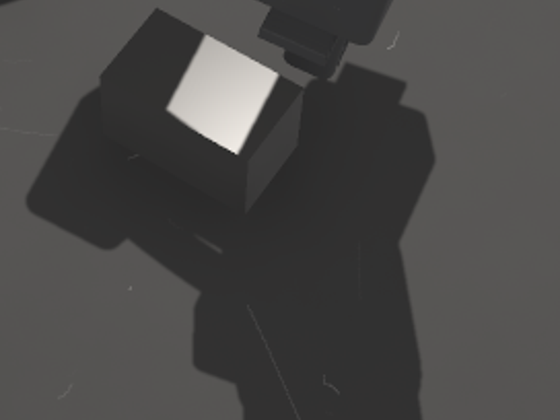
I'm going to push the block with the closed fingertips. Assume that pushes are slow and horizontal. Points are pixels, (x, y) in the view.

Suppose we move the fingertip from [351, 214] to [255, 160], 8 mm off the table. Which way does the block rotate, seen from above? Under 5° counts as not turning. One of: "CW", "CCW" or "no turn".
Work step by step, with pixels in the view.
In the view, it goes mostly left.
The center of mass is at [200, 111]. Projected to the push's height, it's at [200, 128].
The push's line passes through the center of mass.
Pushing left, through the center of mass, slides it with almost no turn.
Answer: no turn
